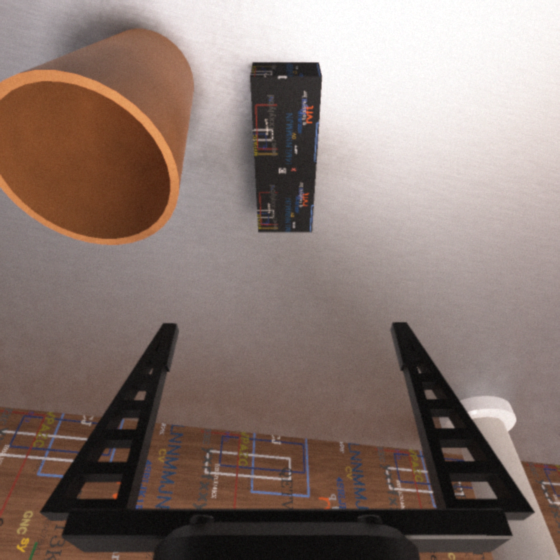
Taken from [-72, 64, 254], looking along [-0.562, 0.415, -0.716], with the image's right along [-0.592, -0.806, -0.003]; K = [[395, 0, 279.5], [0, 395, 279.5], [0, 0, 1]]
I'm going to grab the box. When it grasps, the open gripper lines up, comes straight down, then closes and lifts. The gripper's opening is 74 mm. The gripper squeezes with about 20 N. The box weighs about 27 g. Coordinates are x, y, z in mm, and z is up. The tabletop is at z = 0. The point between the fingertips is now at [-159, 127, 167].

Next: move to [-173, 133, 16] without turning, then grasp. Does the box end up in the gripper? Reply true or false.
true
